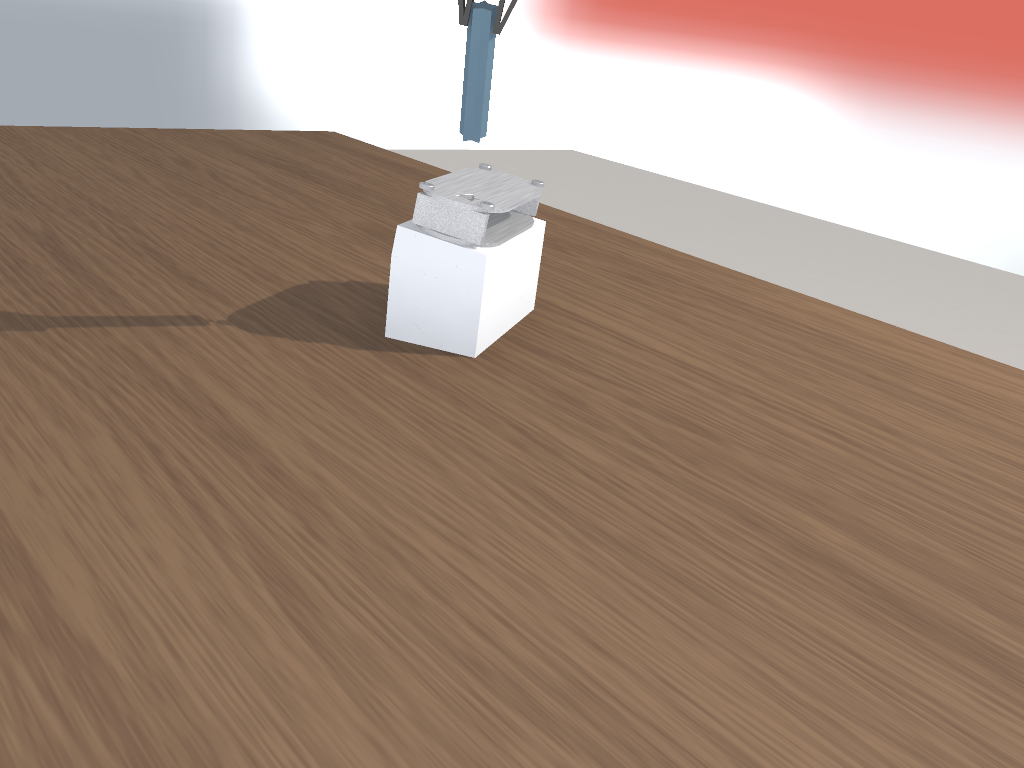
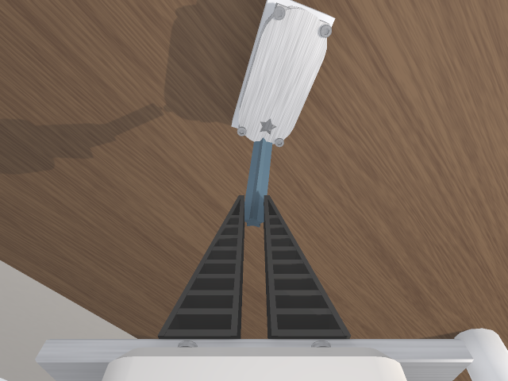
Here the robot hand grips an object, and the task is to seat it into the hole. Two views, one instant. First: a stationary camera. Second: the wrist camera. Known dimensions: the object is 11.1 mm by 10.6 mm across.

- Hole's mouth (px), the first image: (467, 196)
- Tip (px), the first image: (472, 137)
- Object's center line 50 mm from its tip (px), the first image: (482, 15)
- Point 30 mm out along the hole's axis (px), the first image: (483, 125)
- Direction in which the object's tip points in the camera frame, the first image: [-0.11, 0.74, 0.67]
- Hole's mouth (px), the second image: (267, 126)
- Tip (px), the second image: (263, 144)
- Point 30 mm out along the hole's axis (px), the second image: (269, 148)
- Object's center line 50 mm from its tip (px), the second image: (253, 216)
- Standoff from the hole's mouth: 24 mm
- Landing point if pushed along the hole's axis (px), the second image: (262, 127)
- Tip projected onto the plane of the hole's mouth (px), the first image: (459, 194)

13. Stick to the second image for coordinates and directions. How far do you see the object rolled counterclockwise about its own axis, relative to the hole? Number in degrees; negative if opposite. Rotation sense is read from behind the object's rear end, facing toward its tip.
18

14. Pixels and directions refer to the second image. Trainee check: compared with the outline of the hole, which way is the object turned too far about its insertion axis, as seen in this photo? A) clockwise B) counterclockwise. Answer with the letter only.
B

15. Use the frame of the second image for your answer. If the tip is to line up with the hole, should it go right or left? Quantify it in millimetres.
Right, 3 mm

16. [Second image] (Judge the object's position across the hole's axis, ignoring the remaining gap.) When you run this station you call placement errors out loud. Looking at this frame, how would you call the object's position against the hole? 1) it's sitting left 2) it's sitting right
1

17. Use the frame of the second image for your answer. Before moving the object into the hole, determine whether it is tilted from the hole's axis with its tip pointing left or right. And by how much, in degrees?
Right, 8°

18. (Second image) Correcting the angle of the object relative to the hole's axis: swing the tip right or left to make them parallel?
Left

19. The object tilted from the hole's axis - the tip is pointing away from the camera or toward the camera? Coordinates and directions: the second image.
Toward

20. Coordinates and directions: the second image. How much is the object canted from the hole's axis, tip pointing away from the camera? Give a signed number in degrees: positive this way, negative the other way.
-18

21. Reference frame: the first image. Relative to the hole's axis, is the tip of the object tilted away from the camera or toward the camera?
Away

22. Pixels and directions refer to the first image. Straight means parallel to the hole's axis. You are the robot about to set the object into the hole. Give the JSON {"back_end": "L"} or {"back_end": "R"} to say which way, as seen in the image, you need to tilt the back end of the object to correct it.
{"back_end": "R"}
